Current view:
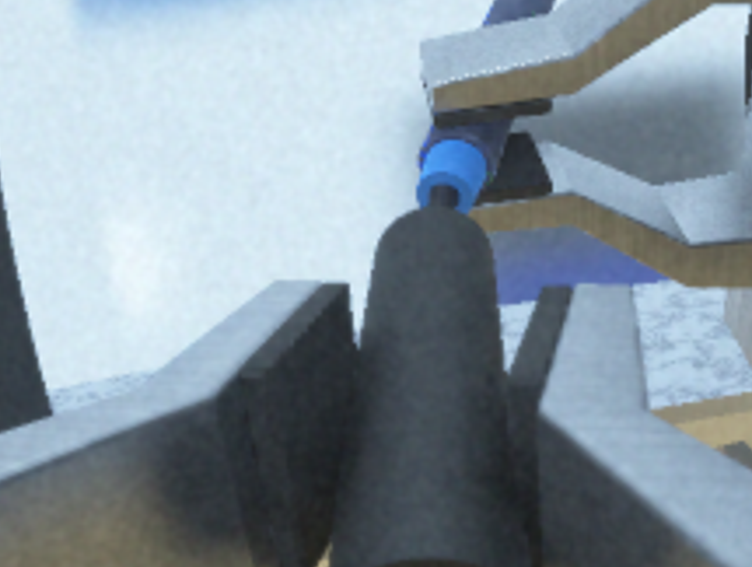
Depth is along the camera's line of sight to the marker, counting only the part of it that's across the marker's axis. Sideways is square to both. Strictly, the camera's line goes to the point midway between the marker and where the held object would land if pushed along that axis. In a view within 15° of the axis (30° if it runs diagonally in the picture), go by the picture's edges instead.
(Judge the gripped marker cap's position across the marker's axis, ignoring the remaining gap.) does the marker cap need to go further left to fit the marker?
yes
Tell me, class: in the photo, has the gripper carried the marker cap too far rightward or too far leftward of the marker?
It has carried it too far rightward.
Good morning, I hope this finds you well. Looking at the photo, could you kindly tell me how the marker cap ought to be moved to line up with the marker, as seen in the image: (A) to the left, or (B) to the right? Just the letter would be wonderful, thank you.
A
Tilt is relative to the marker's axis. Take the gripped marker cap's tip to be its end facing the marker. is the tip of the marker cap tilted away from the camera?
yes
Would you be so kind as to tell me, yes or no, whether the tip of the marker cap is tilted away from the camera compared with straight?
Yes
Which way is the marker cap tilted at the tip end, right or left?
Left
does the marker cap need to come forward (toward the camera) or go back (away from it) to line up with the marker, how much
back, 12 mm
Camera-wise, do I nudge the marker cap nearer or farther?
farther
